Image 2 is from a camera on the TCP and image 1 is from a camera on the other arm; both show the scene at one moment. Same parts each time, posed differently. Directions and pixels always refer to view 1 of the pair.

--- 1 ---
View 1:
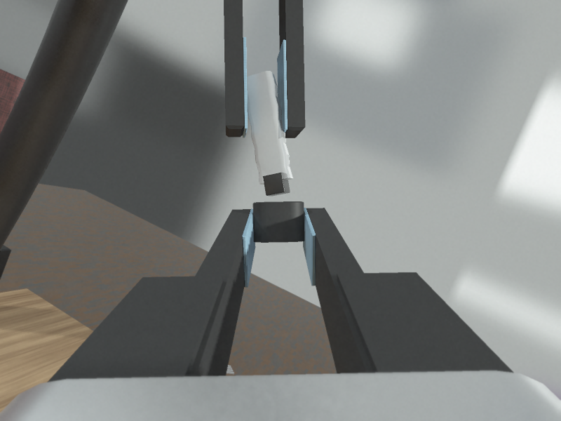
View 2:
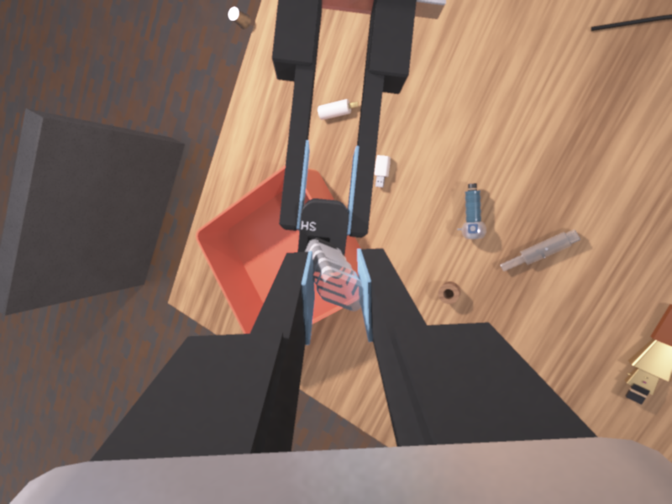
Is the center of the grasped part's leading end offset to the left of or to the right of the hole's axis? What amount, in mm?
Left, 1.6 mm

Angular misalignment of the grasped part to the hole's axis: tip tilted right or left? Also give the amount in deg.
Right, 9 degrees

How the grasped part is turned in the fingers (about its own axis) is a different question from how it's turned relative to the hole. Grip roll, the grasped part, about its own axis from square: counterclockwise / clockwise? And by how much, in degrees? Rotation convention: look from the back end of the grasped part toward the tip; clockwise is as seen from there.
Clockwise, 27 degrees

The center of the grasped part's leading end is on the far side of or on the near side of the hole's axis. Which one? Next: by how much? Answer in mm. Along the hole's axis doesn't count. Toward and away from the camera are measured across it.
Far side, 0.1 mm

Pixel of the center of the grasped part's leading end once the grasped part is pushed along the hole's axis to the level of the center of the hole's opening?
x=278, y=203

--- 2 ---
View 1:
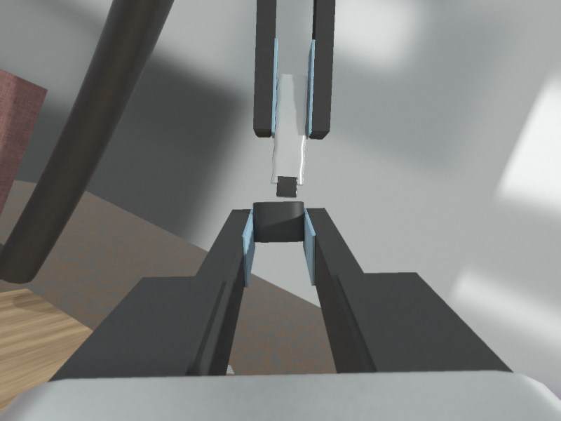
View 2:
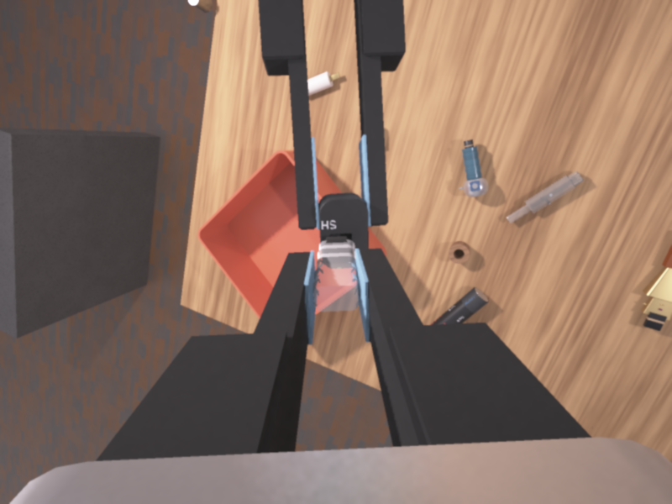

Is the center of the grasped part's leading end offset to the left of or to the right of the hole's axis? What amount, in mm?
Right, 2.1 mm

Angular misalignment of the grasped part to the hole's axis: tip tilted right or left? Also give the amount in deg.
Left, 4 degrees

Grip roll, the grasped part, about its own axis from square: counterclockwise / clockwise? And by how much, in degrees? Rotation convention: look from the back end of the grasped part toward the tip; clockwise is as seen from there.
0 degrees

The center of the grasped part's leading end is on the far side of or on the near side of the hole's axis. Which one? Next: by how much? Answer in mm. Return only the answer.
Near side, 0.1 mm

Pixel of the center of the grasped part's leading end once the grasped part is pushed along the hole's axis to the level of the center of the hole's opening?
x=286, y=203
